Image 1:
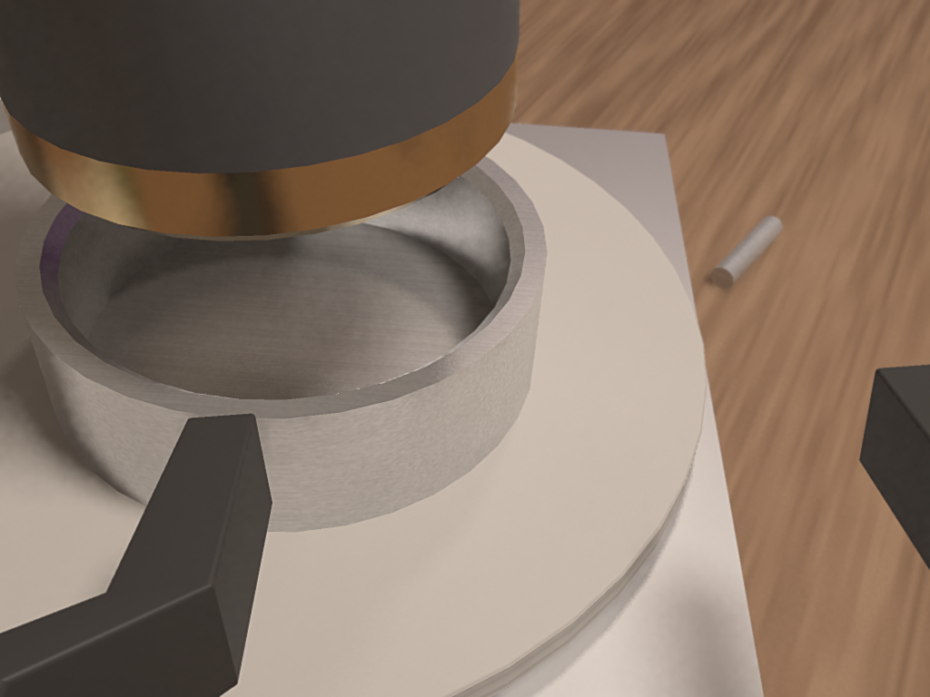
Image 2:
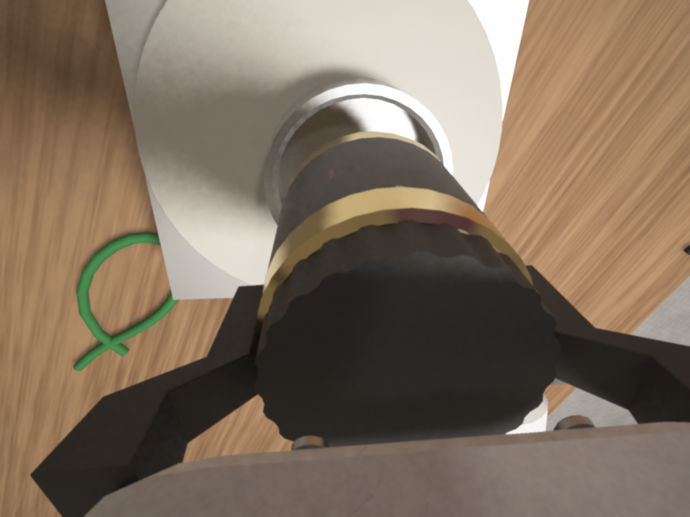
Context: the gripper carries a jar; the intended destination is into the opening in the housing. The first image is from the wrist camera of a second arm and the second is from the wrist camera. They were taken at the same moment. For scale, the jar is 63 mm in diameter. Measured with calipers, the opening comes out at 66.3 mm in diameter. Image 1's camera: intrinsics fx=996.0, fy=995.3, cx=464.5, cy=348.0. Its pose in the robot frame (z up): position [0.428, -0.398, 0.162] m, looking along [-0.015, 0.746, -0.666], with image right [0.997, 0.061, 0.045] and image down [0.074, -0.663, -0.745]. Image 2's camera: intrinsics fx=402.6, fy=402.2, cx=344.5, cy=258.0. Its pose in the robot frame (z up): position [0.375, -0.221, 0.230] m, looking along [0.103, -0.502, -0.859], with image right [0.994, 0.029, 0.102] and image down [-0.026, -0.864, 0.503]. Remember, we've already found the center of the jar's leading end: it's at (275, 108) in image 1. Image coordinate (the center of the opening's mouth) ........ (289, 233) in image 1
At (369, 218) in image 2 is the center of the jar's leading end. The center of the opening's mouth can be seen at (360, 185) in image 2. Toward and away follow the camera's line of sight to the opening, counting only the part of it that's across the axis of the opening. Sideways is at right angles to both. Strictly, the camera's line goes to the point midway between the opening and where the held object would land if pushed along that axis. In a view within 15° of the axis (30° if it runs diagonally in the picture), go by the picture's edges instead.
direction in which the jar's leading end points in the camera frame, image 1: [0.01, 0.74, 0.67]

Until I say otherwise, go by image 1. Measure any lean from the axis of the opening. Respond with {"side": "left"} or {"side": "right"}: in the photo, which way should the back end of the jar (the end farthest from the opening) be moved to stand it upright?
{"side": "right"}

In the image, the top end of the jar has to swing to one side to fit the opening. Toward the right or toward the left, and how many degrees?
Toward the right, 3°
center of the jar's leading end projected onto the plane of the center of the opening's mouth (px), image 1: (288, 249)

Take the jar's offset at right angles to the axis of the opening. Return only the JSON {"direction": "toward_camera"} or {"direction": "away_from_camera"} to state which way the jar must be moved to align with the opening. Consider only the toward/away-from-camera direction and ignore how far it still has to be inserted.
{"direction": "away_from_camera"}

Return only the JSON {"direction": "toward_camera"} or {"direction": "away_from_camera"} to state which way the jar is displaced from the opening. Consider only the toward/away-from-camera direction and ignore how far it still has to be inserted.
{"direction": "toward_camera"}
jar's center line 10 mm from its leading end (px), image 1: (264, 35)
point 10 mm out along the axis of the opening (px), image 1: (284, 175)
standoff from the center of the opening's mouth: 22.8 mm
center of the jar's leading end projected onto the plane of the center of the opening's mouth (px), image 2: (360, 195)
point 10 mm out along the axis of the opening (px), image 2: (363, 194)
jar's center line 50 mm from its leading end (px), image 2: (388, 300)

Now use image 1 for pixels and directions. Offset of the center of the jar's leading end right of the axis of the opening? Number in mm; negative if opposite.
-0.4

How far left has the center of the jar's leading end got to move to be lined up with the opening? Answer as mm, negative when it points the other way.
-0.4

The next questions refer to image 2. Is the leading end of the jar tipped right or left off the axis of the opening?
right

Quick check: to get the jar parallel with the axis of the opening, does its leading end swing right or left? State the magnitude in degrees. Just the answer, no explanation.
left, 3 degrees
